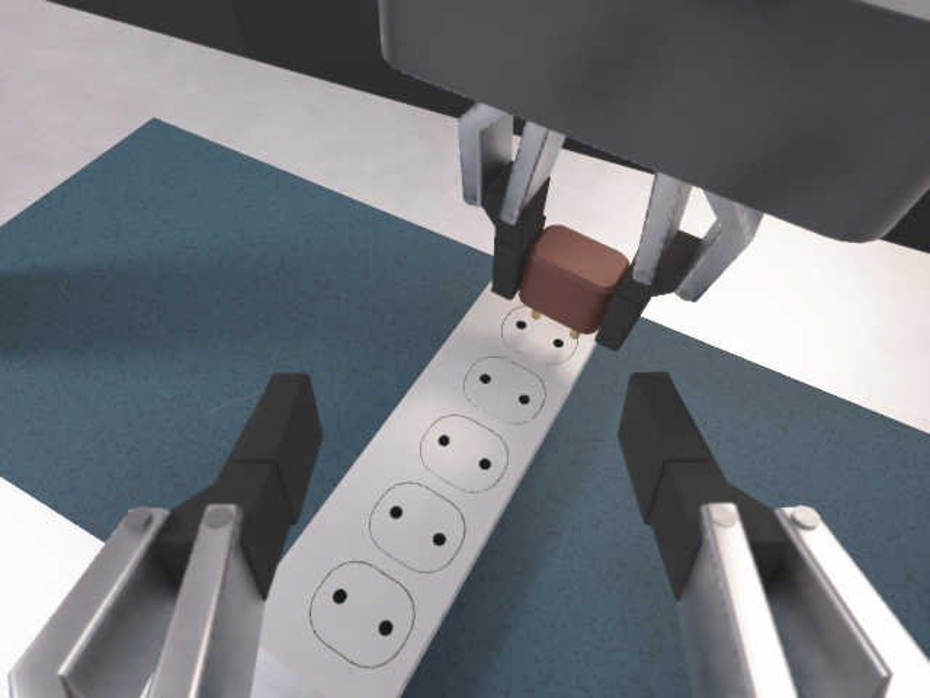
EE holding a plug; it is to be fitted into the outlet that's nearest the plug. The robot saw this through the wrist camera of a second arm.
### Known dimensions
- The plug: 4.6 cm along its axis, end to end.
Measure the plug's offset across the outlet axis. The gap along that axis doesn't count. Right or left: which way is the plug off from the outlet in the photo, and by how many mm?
Right, 5.4 mm

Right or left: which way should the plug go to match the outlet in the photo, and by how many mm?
Left, 5.4 mm

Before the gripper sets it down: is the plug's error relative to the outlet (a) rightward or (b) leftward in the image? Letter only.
a

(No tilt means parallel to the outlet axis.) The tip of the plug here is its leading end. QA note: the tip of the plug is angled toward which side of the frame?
Left
